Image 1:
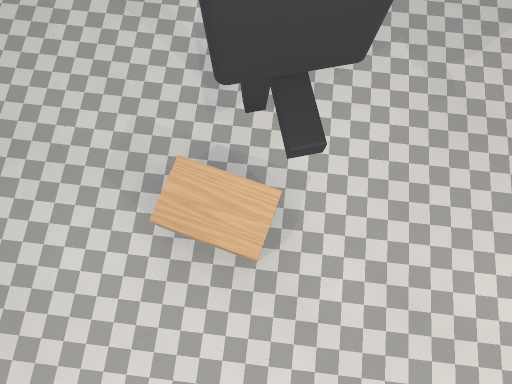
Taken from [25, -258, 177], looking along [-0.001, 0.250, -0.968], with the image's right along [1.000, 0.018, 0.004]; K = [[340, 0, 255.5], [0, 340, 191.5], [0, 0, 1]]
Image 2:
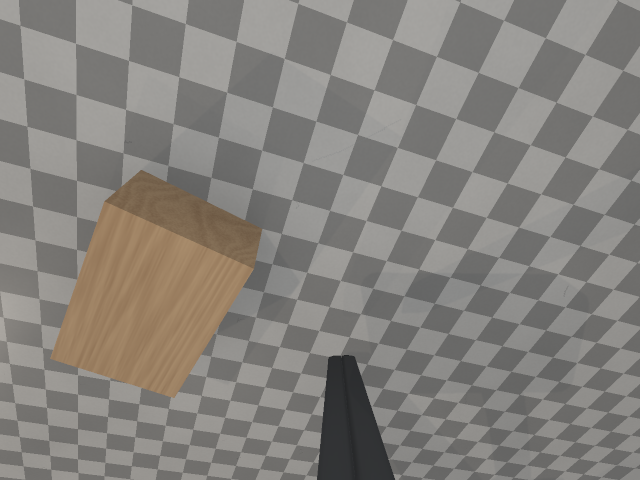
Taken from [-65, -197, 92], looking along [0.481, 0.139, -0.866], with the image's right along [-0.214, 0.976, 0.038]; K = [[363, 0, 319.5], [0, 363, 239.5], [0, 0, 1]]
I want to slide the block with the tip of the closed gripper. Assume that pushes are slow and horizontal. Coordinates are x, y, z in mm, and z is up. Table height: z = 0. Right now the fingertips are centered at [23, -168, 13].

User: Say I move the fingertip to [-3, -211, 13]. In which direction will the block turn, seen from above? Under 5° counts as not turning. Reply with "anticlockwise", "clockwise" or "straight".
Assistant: anticlockwise
